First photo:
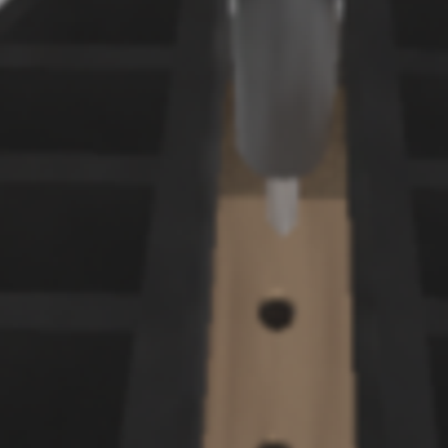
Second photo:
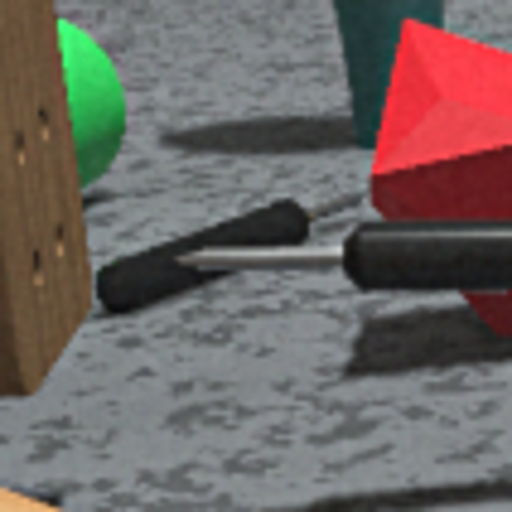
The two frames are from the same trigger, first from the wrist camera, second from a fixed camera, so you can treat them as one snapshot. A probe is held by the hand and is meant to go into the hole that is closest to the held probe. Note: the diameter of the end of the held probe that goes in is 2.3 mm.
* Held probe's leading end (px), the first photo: (282, 235)
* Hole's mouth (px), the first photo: (276, 311)
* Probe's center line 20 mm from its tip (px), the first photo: (283, 131)
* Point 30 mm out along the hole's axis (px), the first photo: (287, 201)
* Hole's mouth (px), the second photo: (60, 238)
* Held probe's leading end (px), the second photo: (172, 260)
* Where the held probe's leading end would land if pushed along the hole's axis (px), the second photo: (64, 270)
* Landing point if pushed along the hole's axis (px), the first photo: (278, 273)

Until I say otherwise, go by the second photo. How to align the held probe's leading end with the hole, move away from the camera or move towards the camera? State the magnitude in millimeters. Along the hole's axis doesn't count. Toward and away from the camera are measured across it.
0.6 mm towards

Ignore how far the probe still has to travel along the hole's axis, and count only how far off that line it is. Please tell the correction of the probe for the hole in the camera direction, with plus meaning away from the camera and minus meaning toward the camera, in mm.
-0.6 mm

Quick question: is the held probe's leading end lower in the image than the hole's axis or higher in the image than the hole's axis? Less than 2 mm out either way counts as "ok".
Lower

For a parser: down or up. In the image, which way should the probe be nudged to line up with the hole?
up

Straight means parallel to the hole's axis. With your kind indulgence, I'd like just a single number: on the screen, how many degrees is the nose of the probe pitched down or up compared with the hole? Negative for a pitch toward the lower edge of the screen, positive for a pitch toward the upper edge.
+4°

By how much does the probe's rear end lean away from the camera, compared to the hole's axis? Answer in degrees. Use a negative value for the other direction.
2

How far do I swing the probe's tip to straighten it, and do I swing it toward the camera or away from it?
2°, away from the camera
